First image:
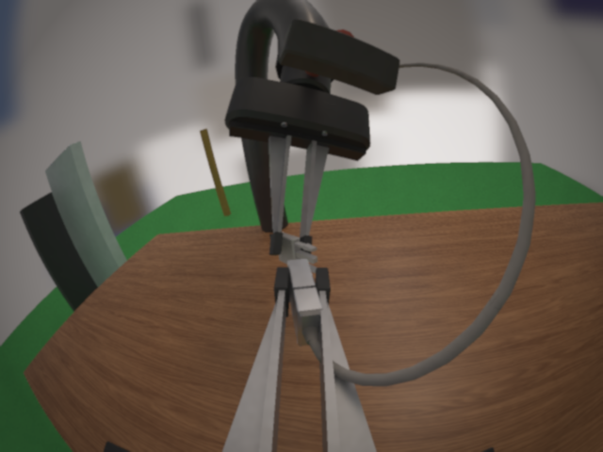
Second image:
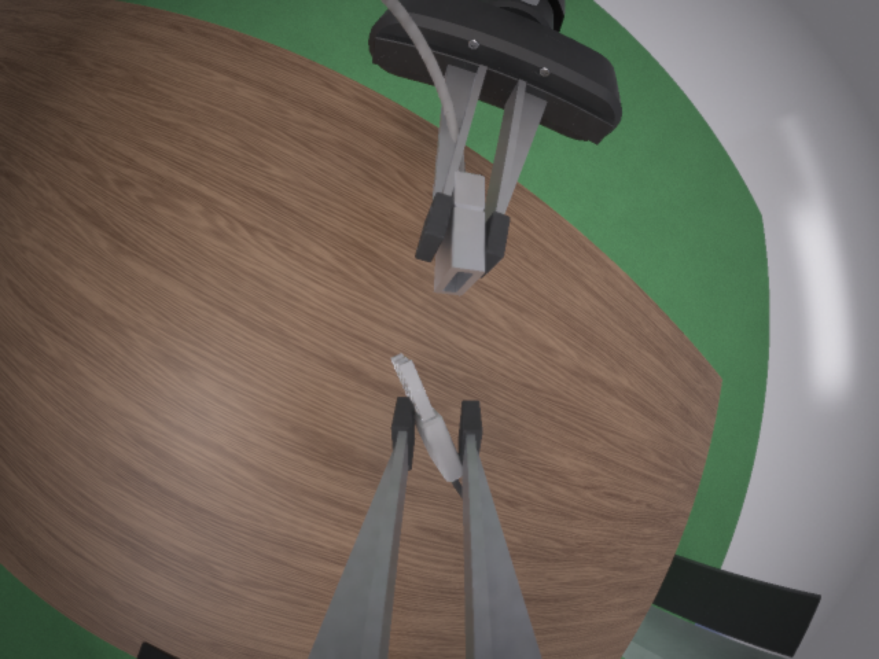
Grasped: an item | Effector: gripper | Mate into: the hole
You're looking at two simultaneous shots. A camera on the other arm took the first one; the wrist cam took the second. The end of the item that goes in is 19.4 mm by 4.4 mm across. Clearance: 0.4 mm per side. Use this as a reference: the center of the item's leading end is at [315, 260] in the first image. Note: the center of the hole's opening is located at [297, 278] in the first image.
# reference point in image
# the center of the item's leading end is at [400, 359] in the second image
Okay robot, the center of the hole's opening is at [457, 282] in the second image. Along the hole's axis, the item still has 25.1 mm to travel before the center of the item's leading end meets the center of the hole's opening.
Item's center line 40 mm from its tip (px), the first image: [282, 247]
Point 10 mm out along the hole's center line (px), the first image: [295, 267]
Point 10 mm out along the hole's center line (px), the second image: [455, 312]
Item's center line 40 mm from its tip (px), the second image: [444, 459]
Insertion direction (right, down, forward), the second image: [0.04, -0.98, 0.19]
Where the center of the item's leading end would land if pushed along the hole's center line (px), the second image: [405, 285]
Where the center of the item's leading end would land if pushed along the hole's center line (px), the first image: [324, 286]

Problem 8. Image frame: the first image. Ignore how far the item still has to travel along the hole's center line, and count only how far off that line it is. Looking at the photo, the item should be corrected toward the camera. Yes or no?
Yes

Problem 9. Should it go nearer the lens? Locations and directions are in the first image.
Yes

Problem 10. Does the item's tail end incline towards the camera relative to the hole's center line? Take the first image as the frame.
No

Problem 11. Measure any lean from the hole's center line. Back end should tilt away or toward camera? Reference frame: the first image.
toward

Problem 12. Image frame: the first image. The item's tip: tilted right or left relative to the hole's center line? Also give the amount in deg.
Right, 31°

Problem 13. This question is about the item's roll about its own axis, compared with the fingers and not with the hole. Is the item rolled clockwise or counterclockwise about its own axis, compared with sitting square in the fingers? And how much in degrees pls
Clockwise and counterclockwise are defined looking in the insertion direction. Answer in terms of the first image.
Clockwise, 19°

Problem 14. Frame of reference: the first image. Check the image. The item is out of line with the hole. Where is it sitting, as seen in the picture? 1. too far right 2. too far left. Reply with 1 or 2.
1

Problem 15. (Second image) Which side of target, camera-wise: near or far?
Far.
